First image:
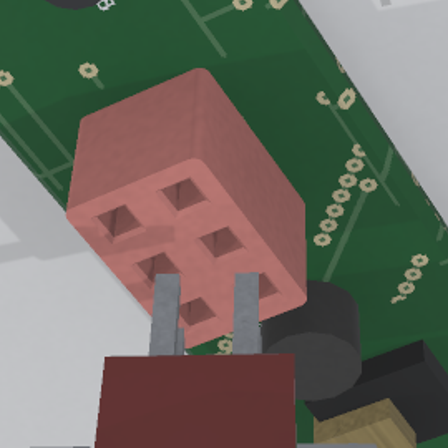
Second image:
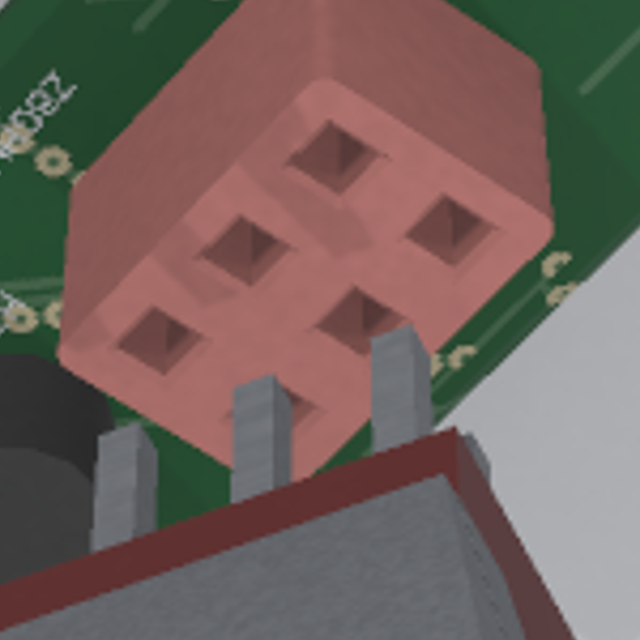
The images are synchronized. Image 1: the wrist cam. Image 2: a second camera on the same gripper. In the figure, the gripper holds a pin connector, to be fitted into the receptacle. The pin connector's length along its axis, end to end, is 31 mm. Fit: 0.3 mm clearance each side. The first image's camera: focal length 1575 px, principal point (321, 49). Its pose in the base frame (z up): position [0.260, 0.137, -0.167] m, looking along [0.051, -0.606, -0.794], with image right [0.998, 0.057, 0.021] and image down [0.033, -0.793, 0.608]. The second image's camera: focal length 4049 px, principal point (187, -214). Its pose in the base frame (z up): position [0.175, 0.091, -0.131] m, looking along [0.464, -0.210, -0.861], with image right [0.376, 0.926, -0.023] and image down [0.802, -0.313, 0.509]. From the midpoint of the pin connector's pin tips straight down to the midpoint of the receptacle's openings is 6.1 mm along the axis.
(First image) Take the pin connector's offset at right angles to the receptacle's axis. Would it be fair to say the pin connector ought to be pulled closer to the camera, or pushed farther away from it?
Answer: pulled
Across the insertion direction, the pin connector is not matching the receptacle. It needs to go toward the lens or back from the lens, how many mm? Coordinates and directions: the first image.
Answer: Toward the lens, 0.9 mm.
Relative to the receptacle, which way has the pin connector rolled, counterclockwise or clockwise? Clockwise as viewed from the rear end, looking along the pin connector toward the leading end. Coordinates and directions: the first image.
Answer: clockwise
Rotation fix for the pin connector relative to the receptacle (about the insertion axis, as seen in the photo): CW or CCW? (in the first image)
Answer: CCW
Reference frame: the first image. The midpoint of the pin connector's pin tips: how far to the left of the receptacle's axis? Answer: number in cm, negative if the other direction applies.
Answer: -0.18
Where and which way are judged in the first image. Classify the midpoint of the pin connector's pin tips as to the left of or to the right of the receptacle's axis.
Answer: right
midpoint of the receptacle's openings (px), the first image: (189, 258)
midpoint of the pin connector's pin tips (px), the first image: (211, 335)
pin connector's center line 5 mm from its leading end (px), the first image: (208, 394)
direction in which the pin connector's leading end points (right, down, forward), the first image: [-0.02, -0.61, 0.79]
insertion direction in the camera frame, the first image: [-0.02, -0.61, 0.79]
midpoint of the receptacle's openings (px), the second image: (302, 293)
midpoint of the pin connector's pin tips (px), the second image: (294, 449)
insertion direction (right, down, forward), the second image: [0.02, -0.51, 0.86]
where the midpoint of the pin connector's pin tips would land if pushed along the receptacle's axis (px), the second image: (294, 337)
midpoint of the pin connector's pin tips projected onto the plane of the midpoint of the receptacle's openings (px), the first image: (214, 269)
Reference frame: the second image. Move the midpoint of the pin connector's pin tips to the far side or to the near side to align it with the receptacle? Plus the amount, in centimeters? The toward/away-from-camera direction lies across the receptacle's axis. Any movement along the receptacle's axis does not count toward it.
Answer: 0.20 cm to the near side
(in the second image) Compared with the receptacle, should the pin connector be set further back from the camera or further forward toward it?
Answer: Further forward
